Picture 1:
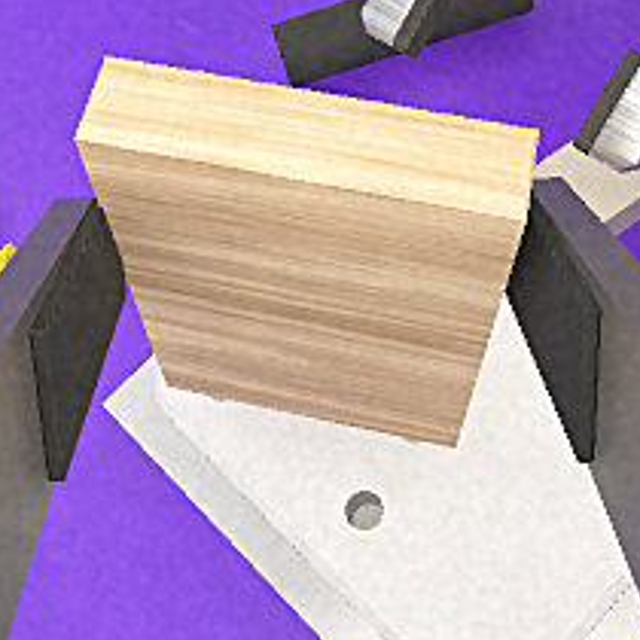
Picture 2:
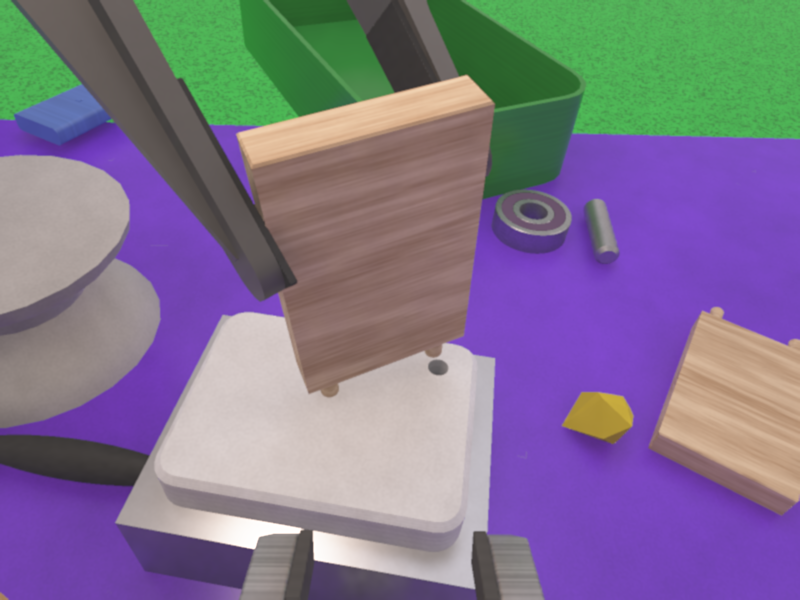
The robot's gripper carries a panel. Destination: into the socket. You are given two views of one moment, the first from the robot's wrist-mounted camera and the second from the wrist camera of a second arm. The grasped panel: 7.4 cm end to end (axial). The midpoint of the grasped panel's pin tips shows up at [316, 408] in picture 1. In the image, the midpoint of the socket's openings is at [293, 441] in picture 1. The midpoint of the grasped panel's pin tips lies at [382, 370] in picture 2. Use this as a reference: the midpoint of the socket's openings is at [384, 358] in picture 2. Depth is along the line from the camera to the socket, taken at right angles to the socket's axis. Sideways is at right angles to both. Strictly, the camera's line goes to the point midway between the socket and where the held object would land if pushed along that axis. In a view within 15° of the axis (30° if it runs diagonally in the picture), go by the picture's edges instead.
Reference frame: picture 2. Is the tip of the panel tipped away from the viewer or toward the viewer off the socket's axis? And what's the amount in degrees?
away, 7°
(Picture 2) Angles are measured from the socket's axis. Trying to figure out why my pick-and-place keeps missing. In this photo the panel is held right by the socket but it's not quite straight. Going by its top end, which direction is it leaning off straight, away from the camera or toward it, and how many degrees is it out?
Toward the camera, 7°
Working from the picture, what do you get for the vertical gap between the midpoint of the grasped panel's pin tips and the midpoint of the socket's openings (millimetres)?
2 mm
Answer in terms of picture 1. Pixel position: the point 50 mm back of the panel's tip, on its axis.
[310, 254]
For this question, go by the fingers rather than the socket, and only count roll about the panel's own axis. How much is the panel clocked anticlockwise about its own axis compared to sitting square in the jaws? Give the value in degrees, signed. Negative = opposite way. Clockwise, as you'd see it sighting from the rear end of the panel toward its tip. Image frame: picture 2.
-15
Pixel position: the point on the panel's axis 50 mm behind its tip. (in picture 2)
[374, 228]
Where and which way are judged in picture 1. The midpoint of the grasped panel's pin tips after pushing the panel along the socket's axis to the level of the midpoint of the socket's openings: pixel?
[318, 411]
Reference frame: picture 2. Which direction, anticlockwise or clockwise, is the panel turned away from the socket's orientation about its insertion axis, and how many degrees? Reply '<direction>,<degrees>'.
anticlockwise,33
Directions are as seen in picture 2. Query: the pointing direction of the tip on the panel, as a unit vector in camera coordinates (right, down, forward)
[0.01, 0.63, 0.78]
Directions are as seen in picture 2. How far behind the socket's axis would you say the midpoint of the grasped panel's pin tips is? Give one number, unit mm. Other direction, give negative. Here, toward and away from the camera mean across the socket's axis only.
-6
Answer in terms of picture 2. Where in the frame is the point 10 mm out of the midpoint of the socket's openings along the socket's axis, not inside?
[386, 333]
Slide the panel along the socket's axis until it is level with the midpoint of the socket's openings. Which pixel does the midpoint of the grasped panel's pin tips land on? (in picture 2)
[382, 375]
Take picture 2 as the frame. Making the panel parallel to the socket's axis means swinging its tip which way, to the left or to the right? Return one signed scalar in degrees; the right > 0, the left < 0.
-4
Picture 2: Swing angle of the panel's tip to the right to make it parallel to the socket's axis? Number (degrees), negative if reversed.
-4
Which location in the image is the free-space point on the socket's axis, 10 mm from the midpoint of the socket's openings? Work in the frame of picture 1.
[282, 422]
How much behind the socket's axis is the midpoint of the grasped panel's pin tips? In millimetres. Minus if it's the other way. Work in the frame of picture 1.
2
